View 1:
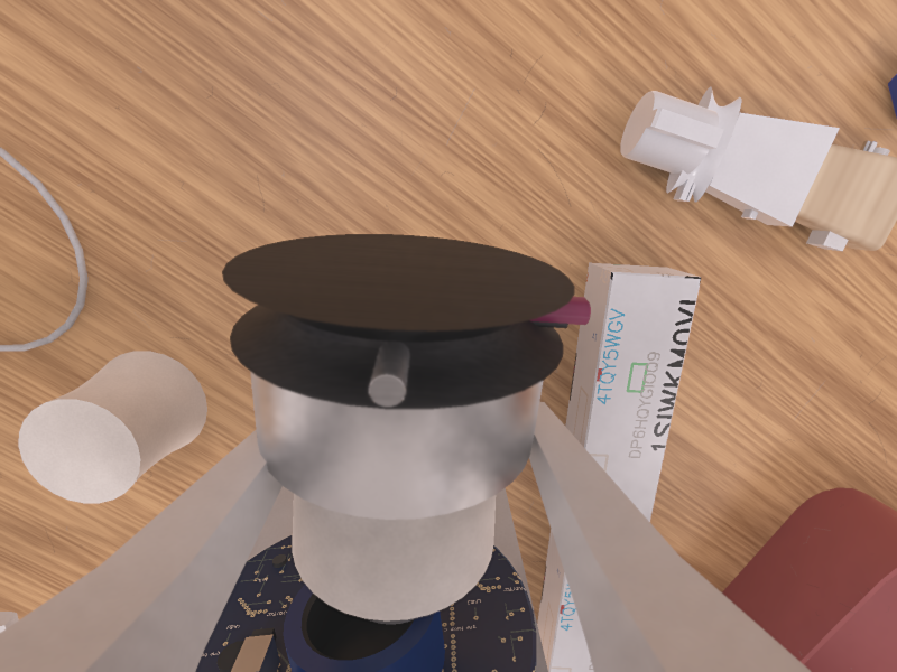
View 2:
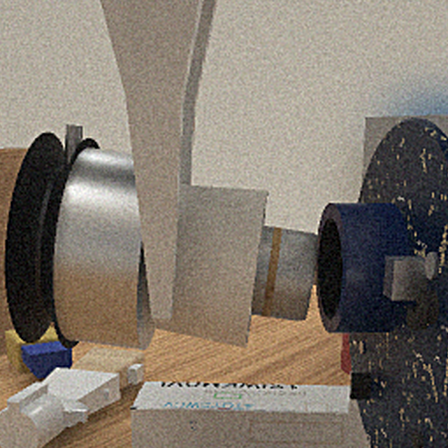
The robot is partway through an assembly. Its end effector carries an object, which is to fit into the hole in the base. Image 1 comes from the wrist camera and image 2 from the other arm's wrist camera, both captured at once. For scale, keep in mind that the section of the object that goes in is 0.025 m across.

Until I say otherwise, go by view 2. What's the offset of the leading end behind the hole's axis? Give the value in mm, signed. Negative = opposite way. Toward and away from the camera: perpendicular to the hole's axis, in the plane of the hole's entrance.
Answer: +8.1
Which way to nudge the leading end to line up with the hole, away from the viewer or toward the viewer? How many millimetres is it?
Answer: toward, 8.1 mm
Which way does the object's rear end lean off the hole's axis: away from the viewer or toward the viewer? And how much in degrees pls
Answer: away, 8.6 degrees
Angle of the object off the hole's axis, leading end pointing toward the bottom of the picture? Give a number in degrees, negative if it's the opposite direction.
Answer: +8.7
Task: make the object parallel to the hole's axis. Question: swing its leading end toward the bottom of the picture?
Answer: no
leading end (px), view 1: [393, 576]
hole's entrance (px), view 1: [362, 604]
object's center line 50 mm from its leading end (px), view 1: [400, 391]
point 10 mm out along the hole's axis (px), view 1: [355, 569]
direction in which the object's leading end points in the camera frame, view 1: [-0.07, 0.92, 0.39]
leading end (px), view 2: [311, 278]
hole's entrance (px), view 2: [329, 268]
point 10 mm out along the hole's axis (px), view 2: [292, 269]
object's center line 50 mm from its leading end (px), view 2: [132, 252]
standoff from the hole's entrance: 3.3 mm
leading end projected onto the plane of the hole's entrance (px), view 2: [322, 277]
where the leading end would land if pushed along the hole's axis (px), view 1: [395, 587]
